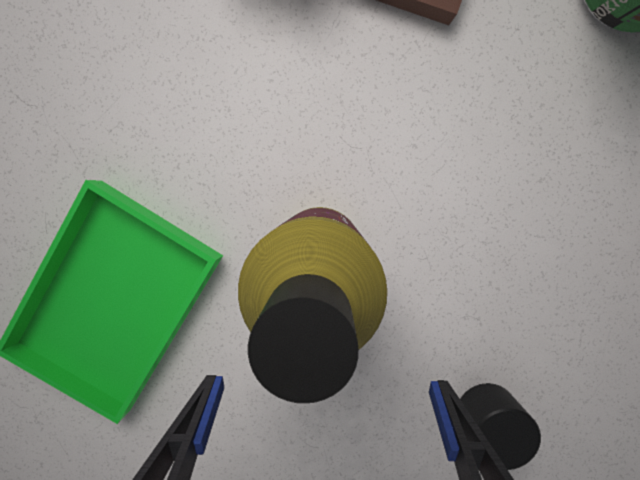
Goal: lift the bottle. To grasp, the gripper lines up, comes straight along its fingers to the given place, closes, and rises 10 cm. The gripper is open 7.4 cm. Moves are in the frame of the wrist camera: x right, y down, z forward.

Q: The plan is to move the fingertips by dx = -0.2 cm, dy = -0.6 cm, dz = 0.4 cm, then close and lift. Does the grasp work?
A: No.

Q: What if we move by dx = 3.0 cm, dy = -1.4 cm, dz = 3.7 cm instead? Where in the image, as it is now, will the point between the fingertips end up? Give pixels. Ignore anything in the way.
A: (389, 321)

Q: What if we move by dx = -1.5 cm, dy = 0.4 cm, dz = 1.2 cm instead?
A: (286, 381)

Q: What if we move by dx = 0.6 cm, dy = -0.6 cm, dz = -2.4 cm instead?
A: (348, 394)

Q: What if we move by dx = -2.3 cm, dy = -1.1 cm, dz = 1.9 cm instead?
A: (270, 339)

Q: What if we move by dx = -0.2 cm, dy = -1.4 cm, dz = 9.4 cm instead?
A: (319, 300)

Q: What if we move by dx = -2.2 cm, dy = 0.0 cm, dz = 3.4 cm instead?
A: (276, 354)
